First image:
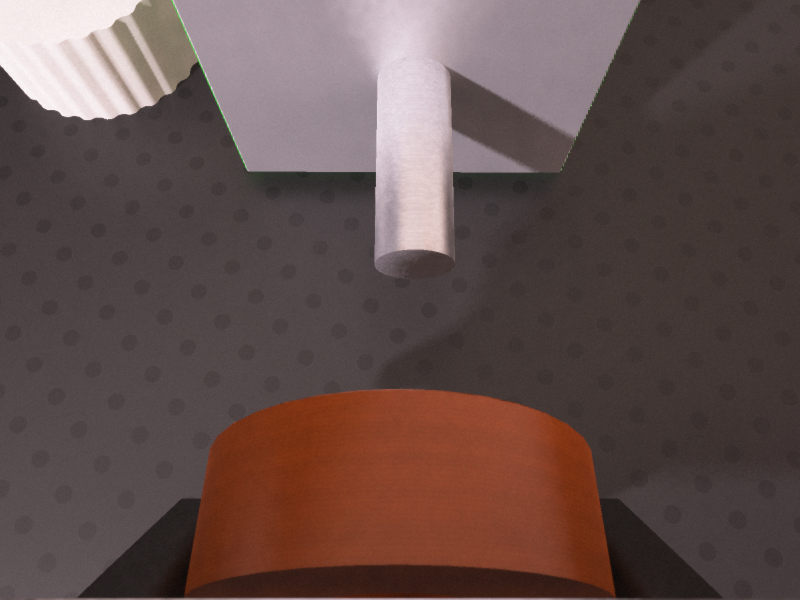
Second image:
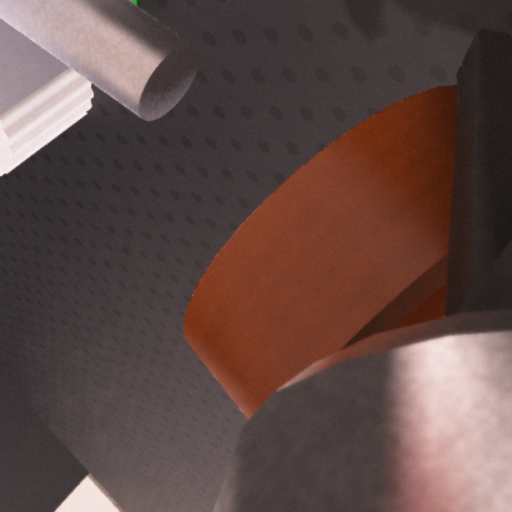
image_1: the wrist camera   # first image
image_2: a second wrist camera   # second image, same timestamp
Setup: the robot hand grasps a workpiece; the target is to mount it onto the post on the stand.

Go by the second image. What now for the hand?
Tilt the workpiece's back end 12.7 degrees up in the image and 8.8 degrees farther from the camera, pivoting on its leading end. Then guide it straight on.
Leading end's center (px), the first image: (400, 470)
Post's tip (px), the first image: (414, 265)
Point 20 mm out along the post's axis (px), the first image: (415, 384)
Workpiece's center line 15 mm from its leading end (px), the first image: (399, 579)
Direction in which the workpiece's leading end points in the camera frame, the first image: [0.00, -0.83, 0.56]
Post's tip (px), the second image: (170, 83)
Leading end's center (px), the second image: (341, 224)
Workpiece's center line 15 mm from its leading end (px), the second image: (407, 299)
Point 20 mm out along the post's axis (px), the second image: (278, 159)
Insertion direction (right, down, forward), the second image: [-0.82, -0.57, 0.07]
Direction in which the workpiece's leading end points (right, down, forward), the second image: [-0.65, -0.72, 0.23]
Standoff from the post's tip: 33.0 mm
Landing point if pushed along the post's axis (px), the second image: (162, 98)
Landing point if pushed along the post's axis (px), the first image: (401, 261)

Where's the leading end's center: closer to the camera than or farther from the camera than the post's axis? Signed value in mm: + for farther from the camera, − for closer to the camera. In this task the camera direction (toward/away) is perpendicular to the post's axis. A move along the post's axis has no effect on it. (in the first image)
-1.4
